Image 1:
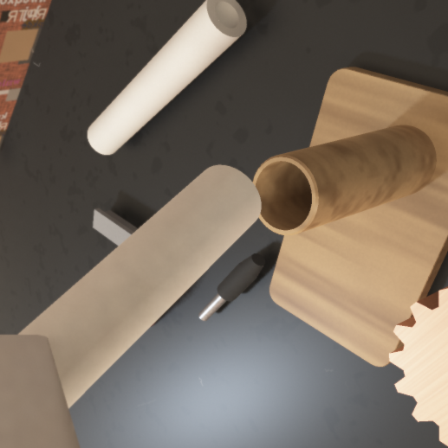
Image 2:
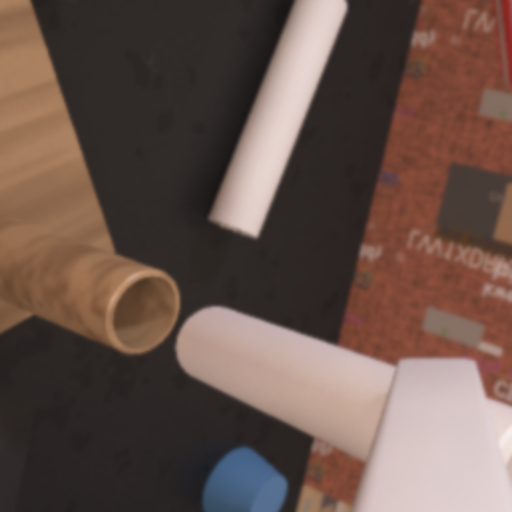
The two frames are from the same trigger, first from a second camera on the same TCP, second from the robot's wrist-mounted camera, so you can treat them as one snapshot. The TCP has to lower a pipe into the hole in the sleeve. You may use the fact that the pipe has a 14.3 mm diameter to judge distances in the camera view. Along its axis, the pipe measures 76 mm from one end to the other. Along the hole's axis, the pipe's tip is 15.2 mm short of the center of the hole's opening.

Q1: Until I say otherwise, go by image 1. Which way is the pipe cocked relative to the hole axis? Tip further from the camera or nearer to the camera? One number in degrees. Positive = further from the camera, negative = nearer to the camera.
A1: 2
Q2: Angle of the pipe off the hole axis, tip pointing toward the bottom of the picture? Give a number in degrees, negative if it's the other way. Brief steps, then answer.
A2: Tip at (228, 197)
50 mm back along its center line: (59, 355)
If it were straight, that would be at (7, 258)
The difference has a component of 106.9 px toward the bottom of the picture
At about 6.1 px/mm, that's 106.9 / 6.1 = 17.5 mm
Its rear end leans asin(17.5 / 50) = 20° that way, so its tip points toward the top of the picture
Final answer: -20
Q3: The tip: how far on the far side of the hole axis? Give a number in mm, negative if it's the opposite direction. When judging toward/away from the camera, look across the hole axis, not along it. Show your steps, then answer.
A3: Image 1: tip at (228, 197), hole at (282, 196)
Image 2: tip at (213, 343), hole at (146, 312)
Let g be the gap along the axis, d the offset away from image 1's camera, and s the offset downward in image 1
s ≈ -2.9 mm
In image 1 it looks 9.6 mm out along the axis: 0.65 g + 0.76 d + 0.01 s = 9.6
In image 2 it looks 0.7 mm across the axis (down is positive): -1.0 d - 0.09 s = 0.7
Solving: g = 15.3 mm, d = -0.4 mm
Final answer: -0.4
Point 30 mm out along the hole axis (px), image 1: (175, 227)
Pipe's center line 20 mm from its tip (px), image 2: (271, 367)
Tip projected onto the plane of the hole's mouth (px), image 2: (154, 320)
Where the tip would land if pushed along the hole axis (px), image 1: (280, 182)
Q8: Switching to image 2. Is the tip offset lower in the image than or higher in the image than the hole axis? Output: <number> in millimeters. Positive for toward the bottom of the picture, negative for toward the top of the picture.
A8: 0.7
